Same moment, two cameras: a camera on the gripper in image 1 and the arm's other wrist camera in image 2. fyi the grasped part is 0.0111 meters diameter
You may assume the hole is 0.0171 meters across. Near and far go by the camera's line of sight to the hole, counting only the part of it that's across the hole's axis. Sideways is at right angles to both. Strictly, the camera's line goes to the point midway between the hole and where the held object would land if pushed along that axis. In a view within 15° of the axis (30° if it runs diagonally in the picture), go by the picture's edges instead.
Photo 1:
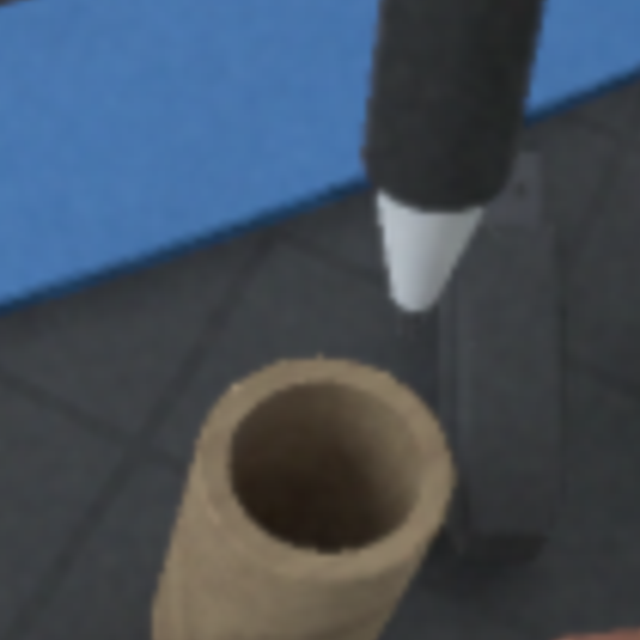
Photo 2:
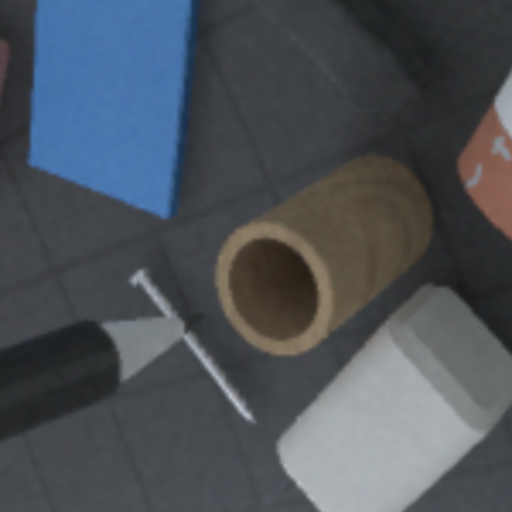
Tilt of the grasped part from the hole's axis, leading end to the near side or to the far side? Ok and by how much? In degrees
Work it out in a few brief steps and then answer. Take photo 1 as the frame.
If it were straight, the grasped part would be seen about 29° from end-on
It's seen about 36° from end-on
Its back end leans 36 - 29 = 7° to the far side, so its leading end points to the near side
Final answer: 7 degrees to the near side
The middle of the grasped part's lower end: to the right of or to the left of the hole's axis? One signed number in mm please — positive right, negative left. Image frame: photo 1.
2.2
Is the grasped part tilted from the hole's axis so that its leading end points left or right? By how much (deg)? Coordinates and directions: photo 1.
7 degrees right
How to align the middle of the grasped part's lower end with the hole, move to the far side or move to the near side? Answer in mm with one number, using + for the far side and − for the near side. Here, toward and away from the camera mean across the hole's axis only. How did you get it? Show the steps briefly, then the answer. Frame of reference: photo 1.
Photo 1: leading end at [407, 334], hole at [326, 466]
Photo 2: leading end at [201, 317], hole at [272, 289]
Let g be the gap along the axis, d the offset away from photo 1's camera, and s the offset to the right in photo 1
s ≈ 2.2 mm
In photo 1 it looks 12.2 mm out along the axis: 0.42 g + 0.91 d - 0.01 s = 12.2
In photo 2 it looks 11.0 mm out along the axis: 0.57 g - 0.1 d - 0.82 s = 11.0
Solving: g = 23.0 mm, d = 2.8 mm
Final answer: -2.8
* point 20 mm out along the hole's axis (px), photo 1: [364, 370]
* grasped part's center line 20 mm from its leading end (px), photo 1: [434, 177]
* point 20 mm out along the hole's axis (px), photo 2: [210, 332]
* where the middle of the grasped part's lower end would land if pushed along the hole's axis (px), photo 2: [274, 269]
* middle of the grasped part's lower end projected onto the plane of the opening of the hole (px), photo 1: [360, 448]
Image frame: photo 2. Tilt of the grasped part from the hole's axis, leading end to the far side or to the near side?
near side
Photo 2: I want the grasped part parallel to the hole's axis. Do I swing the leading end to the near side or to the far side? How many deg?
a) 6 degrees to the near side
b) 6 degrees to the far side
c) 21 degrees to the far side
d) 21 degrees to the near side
b
